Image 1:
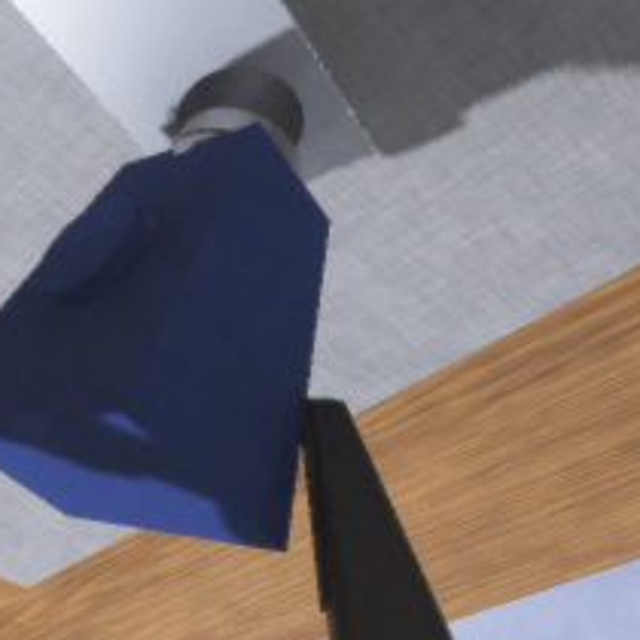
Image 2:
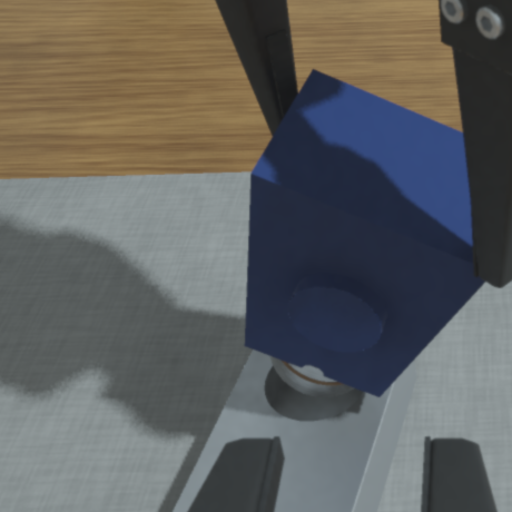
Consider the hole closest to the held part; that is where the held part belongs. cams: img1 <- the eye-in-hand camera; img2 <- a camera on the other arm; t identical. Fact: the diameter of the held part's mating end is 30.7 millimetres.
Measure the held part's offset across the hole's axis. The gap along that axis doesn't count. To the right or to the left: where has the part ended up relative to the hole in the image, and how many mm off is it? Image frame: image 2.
To the right, 2.5 mm
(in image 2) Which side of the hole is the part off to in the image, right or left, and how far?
Right, 2.5 mm
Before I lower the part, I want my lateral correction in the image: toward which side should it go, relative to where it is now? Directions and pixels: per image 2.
The left.
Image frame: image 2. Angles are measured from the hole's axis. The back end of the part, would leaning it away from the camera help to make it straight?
Yes
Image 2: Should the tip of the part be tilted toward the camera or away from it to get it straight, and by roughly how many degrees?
Toward the camera, 12.8°
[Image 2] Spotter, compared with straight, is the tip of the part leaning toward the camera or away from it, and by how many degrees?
Away from the camera, 12.8°
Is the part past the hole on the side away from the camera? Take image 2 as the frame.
Yes
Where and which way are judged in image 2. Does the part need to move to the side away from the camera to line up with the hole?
No
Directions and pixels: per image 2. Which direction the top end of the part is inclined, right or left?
It is inclined to the right.
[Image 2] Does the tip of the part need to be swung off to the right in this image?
Yes.
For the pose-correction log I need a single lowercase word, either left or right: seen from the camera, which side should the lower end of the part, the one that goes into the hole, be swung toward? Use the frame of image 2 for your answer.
right
